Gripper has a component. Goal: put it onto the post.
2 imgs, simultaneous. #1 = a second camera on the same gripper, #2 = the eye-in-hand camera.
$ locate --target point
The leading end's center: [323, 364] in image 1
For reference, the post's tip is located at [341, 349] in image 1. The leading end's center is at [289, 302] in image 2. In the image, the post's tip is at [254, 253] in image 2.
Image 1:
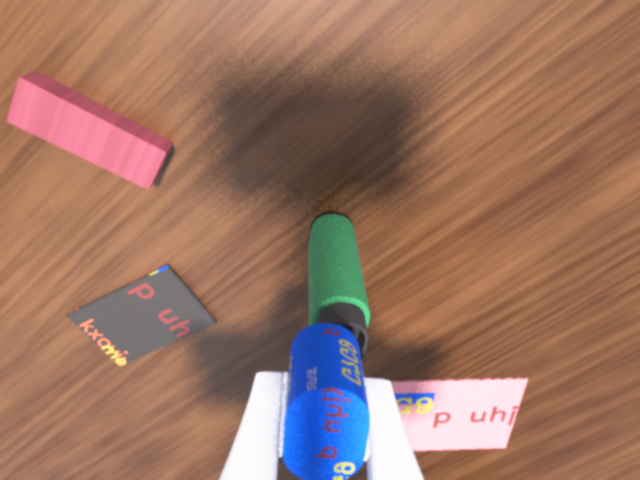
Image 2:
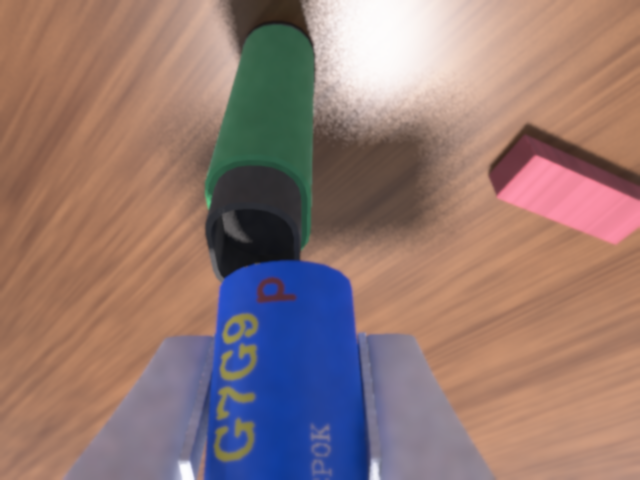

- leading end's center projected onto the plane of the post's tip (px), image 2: [291, 262]
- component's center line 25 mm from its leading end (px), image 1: [325, 433]
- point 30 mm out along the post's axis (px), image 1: [350, 445]

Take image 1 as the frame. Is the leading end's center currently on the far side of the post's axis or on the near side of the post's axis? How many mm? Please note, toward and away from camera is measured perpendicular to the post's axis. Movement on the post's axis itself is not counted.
near side, 3 mm

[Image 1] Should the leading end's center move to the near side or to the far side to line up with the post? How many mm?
far side, 3 mm

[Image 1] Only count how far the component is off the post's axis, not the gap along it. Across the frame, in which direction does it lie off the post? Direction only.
left

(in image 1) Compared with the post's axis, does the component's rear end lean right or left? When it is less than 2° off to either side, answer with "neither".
neither
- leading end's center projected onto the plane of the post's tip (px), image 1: [322, 343]

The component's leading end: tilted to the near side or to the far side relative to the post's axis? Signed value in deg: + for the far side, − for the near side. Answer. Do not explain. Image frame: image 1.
12

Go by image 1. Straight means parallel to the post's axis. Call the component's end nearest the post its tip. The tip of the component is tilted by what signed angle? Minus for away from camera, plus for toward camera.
-12°

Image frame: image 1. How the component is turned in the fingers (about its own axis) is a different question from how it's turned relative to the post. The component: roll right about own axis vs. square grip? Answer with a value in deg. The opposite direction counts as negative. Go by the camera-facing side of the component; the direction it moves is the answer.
-2
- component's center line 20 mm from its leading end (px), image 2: [290, 455]
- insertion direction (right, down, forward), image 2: [0.00, -0.70, 0.71]

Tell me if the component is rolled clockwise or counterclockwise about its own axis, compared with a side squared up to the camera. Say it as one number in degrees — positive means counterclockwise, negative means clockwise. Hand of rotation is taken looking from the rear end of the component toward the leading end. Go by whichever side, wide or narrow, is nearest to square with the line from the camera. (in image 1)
-6
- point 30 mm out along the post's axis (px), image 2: [225, 460]

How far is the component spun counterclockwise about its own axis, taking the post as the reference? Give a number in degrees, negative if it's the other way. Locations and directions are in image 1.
3

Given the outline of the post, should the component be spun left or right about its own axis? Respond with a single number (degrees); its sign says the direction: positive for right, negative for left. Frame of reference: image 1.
3
